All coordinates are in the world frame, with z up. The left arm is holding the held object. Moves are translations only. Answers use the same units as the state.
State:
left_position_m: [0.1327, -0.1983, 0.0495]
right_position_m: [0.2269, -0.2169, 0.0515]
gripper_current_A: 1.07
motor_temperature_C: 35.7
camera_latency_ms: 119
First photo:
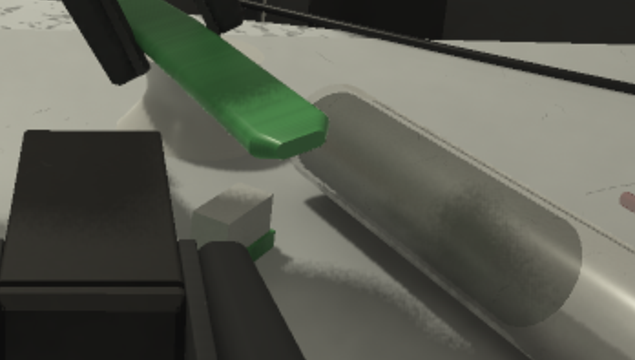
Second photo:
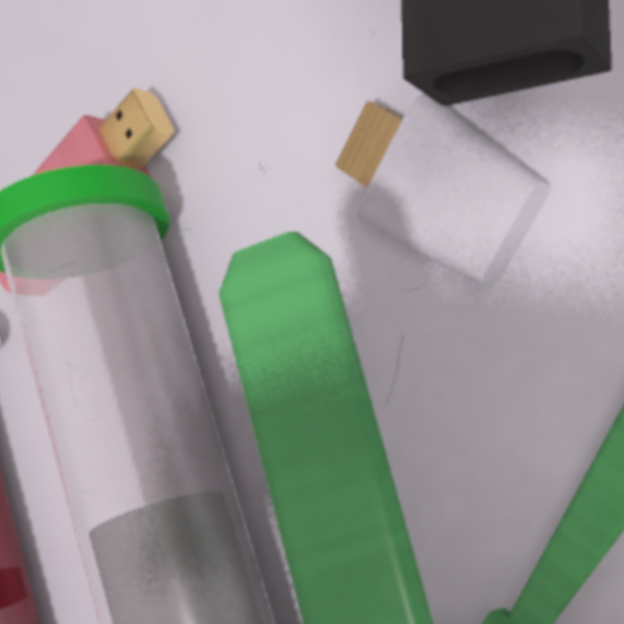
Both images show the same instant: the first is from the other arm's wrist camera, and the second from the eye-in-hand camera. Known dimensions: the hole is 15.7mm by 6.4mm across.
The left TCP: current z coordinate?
0.0495
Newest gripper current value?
1.07 A
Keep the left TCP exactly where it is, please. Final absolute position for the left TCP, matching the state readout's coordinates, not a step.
[0.1327, -0.1983, 0.0495]
